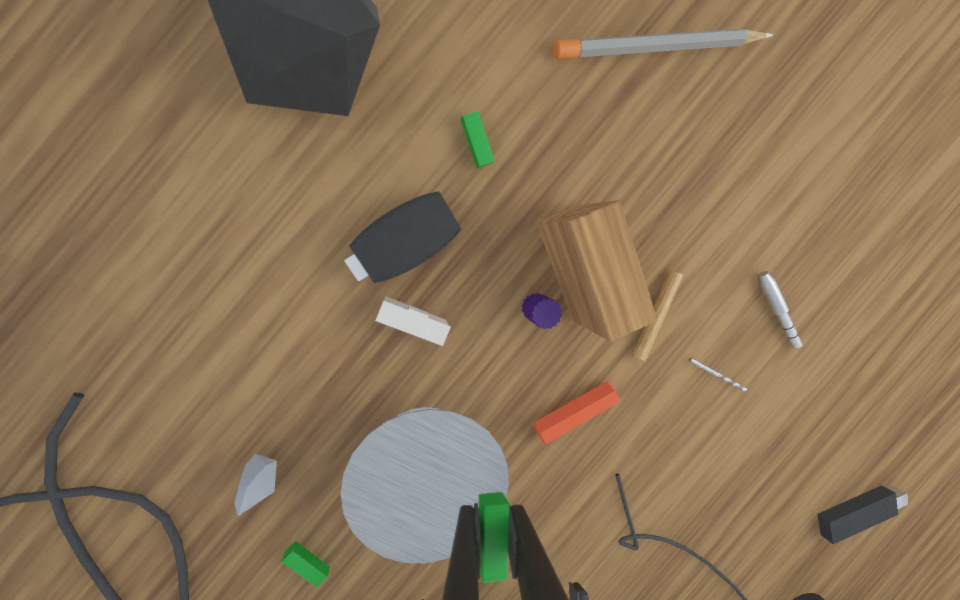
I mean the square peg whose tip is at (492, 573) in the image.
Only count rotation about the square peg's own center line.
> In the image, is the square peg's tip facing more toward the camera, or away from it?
away
